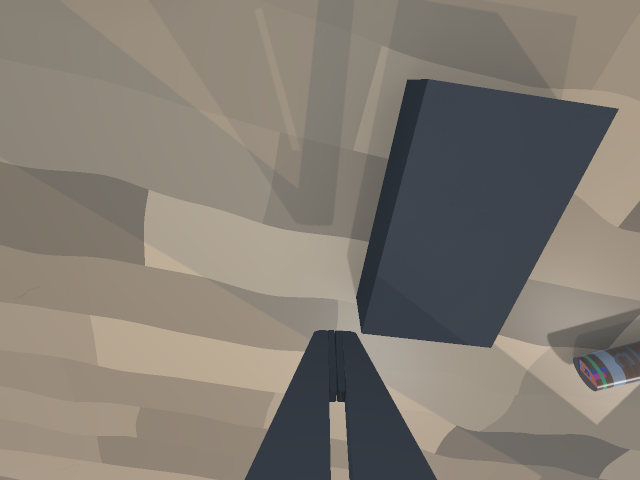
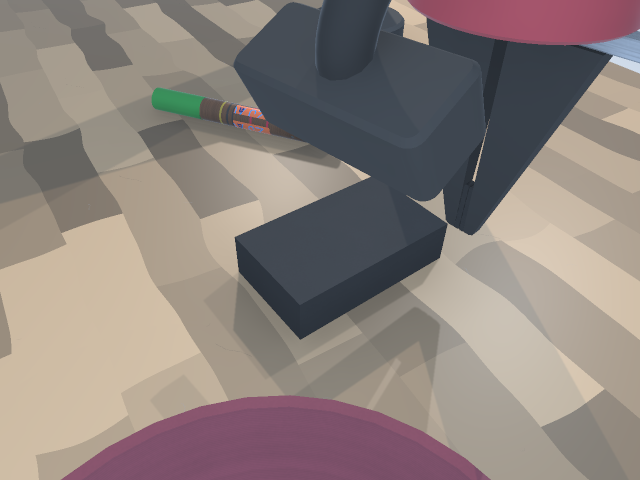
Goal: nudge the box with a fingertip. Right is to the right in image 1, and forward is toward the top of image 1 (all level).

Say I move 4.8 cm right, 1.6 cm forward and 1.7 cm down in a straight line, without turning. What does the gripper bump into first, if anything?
The box
